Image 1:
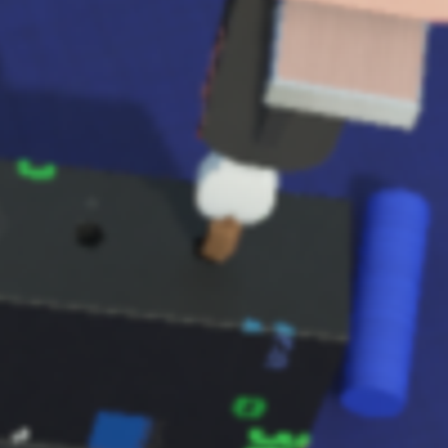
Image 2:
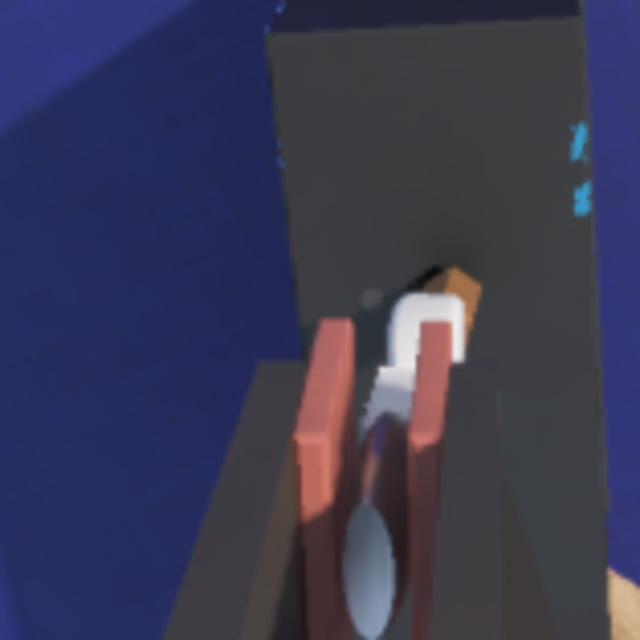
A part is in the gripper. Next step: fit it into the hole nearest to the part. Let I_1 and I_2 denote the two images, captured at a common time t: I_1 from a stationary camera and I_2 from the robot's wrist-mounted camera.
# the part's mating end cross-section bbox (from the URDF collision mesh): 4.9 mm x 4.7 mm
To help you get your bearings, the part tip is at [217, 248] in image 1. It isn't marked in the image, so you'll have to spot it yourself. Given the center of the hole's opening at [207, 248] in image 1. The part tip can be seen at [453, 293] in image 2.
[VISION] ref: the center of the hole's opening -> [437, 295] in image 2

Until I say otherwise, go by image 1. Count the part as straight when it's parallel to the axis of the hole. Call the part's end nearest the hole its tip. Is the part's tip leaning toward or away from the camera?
It's leaning toward the camera.
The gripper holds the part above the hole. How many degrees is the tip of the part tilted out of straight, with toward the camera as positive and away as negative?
+3°
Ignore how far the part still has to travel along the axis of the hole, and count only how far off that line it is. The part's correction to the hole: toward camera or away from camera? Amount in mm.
Away from camera, 1 mm.
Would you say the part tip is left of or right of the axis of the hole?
Right
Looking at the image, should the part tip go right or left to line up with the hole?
Left
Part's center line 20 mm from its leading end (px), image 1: [236, 183]
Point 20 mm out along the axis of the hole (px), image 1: [226, 189]
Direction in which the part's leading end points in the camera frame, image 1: [-0.04, 0.56, 0.83]
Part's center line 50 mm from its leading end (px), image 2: [371, 561]
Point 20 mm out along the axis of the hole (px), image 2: [424, 382]
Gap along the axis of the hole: 3 mm
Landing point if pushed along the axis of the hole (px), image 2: [454, 281]
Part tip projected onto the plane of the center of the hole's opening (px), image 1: [214, 257]
